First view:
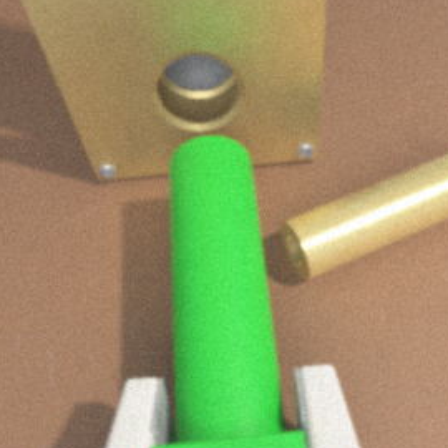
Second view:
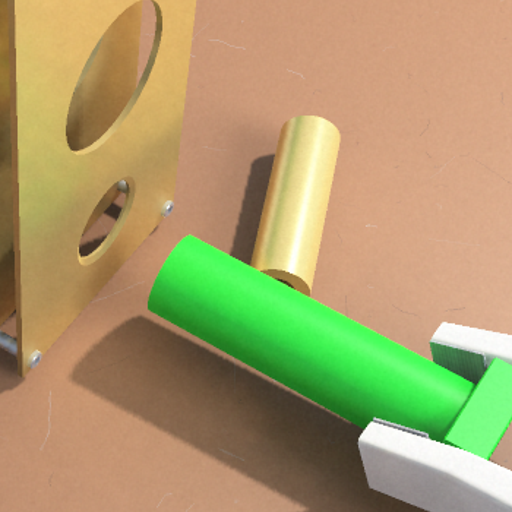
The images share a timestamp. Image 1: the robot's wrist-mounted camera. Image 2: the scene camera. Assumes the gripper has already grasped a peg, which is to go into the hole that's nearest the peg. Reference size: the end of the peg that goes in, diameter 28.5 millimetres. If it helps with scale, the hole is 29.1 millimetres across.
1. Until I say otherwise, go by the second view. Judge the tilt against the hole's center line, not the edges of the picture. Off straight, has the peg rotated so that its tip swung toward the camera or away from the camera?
Toward the camera
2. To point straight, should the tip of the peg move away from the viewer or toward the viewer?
away
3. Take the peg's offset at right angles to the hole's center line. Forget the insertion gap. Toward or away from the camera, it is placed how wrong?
Too far away from the camera
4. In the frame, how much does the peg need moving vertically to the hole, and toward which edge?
4.7 mm, toward the top edge
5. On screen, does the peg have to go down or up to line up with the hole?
Up
